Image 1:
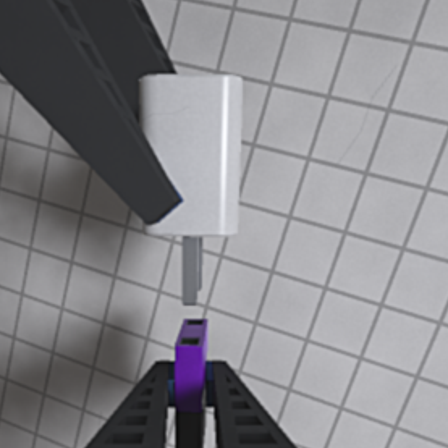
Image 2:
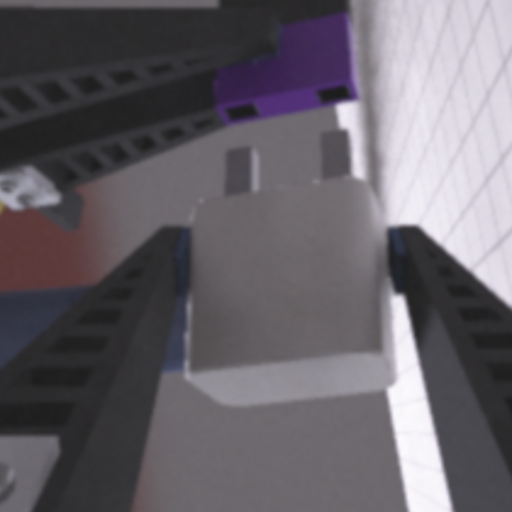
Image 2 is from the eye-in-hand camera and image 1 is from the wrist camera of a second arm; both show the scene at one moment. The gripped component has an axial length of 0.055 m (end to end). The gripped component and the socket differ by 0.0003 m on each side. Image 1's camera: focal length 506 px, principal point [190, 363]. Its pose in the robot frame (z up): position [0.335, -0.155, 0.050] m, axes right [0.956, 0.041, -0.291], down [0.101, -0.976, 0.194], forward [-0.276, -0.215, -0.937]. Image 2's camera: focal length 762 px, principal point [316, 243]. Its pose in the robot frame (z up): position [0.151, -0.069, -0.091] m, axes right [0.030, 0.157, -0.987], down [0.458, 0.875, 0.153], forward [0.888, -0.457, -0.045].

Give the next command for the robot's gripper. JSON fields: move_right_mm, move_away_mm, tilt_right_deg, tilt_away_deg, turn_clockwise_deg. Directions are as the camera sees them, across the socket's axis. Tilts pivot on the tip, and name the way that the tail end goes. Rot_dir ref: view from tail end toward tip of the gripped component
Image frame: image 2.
{"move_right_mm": 0.0, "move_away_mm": -0.1, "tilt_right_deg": 0, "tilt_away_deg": 0, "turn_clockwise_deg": 0}
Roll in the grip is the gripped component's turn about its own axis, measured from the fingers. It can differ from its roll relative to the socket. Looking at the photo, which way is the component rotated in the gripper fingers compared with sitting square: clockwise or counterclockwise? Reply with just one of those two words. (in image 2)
counterclockwise
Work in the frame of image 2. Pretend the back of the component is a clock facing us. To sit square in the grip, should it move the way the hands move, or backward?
It should move the way the hands move, 16°.
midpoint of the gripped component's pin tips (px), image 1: [193, 295]
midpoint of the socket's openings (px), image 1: [192, 331]
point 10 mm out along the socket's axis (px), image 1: [192, 298]
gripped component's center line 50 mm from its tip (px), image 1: [194, 110]
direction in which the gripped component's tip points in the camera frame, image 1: [0.00, 0.95, 0.32]
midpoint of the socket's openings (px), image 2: [287, 103]
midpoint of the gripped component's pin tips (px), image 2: [288, 142]
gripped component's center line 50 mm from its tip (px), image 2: [294, 356]
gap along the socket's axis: 11 mm
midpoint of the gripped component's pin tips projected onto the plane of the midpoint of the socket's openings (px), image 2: [287, 103]
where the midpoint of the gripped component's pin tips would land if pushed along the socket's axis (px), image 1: [192, 331]
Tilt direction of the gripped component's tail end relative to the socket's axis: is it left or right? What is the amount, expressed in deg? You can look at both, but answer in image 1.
0°
